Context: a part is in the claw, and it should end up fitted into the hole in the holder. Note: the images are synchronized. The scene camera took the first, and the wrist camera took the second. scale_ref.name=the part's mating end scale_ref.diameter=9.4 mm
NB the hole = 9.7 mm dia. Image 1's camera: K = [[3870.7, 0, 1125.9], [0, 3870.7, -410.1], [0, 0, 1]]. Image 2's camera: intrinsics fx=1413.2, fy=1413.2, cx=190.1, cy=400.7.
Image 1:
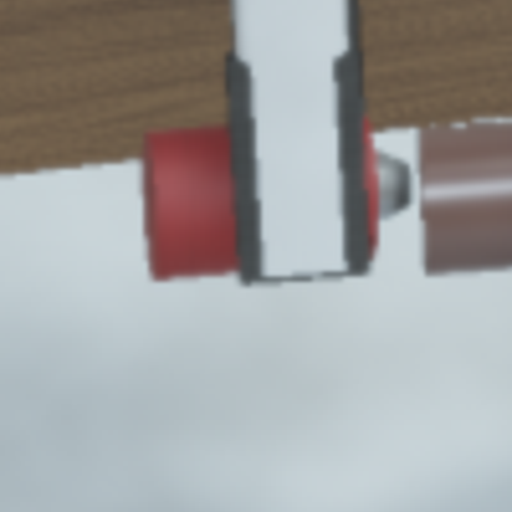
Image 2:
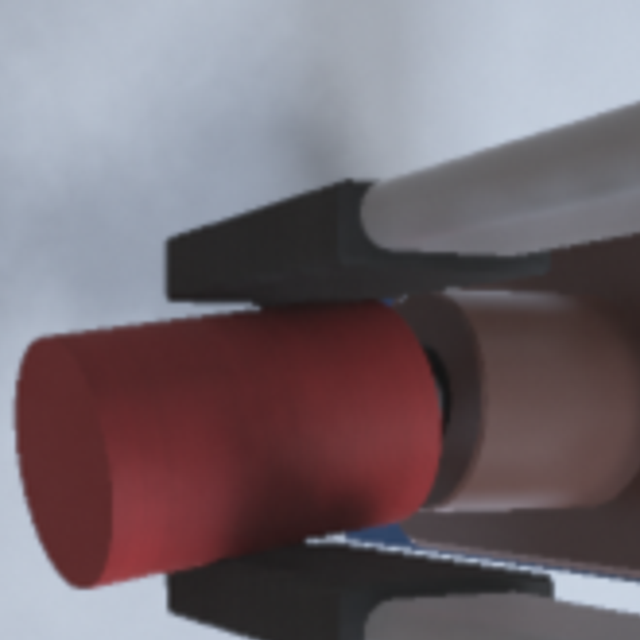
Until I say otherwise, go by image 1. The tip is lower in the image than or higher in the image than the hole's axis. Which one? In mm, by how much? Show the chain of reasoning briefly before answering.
Tip at [408, 184], hole at [420, 202]
Gap along the axis ≈ 1.4 mm
Pushed straight in, it lands at [419, 183]
Its miss has a component of 19.1 px toward the top of the picture
Scale that way ≈ 7.39 px/mm
Offset = 19.1 / 7.39 = 2.6 mm
Answer: higher, 2.6 mm
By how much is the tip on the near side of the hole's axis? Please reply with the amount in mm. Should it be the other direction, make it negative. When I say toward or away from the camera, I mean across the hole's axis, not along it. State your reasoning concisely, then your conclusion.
Image 1: tip at [408, 184], hole at [420, 202]
Image 2: tip at [422, 400], hole at [418, 400]
Let g be the gap along the axis, d the offset away from image 1's camera, and s the offset downward in image 1
s ≈ -2.6 mm
In image 1 it looks 1.4 mm out along the axis: 1.0 g = 1.4
In image 2 it looks 0.0 mm across the axis (down is positive): -0.92 d + 0.38 s = 0.0
Solving: g = 1.4 mm, d = -1.1 mm
Answer: 1.1
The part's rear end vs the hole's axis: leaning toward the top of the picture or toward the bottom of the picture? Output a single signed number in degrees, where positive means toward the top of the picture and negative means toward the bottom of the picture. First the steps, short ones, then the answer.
Tip at [408, 184]
30 mm back along its center line: [184, 203]
If it were straight, that would be at [183, 202]
The difference has a component of 1.5 px toward the bottom of the picture
At about 7.51 px/mm, that's 1.5 / 7.51 = 0.2 mm
Its rear end leans asin(0.2 / 30) = 0° that way
Answer: 0
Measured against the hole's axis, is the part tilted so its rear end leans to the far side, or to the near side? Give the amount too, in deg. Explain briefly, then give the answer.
If it were straight, the part would be seen about 90° from end-on
It's seen about 81° from end-on
Its rear end leans 90 - 81 = 9° to the near side, so its tip points to the far side
Answer: near side, 9°
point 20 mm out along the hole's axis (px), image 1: [270, 214]
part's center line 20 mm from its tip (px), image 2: [224, 434]
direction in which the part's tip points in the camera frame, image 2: [0.89, -0.14, 0.44]
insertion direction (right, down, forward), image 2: [0.92, 0.00, 0.39]
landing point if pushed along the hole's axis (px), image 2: [435, 400]
